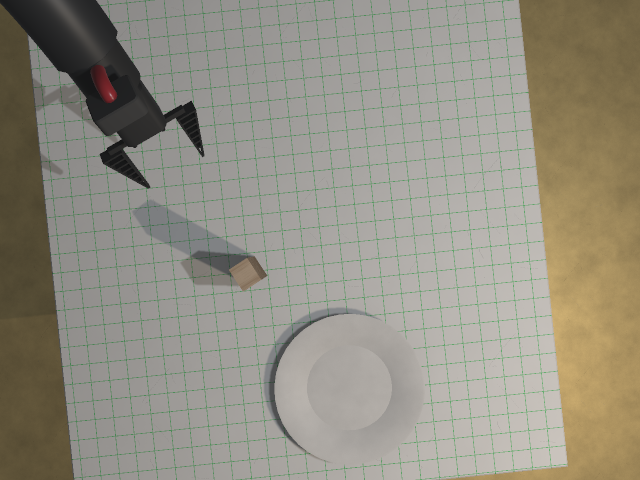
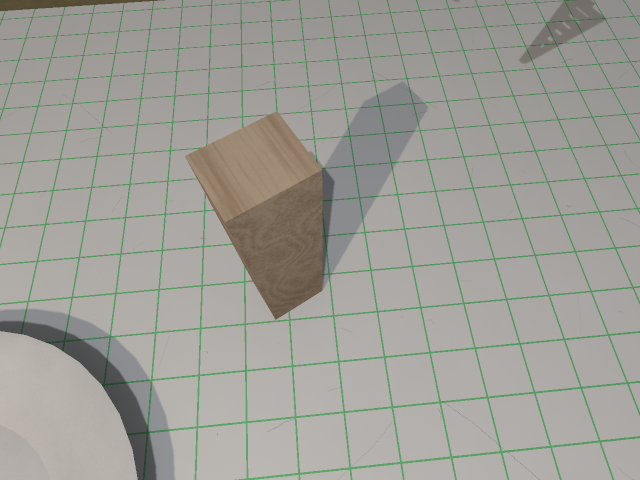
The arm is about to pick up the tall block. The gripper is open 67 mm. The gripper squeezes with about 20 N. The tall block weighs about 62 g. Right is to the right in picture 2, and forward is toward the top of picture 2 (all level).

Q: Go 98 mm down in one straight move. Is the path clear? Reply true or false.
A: true
